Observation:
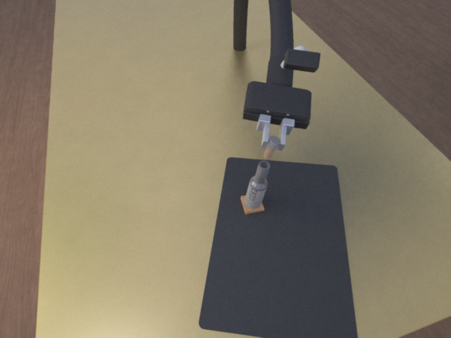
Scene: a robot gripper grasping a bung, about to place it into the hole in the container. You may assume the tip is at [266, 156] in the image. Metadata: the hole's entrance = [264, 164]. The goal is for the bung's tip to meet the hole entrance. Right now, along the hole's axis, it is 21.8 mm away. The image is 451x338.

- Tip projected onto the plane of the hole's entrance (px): [263, 164]
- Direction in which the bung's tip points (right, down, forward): [-0.25, 0.63, 0.74]
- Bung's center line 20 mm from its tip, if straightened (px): [269, 148]

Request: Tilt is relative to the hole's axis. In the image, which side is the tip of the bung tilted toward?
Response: Left

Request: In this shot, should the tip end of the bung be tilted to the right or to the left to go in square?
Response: It should be tilted to the right.
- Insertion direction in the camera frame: [-0.11, 0.65, 0.75]

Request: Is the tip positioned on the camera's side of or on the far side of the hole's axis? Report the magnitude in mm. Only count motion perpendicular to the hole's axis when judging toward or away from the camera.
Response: Hard to tell from this view: probably between 6.0 mm to the camera's side and 5.0 mm to the far side. I'd look again from closer, or from another side.
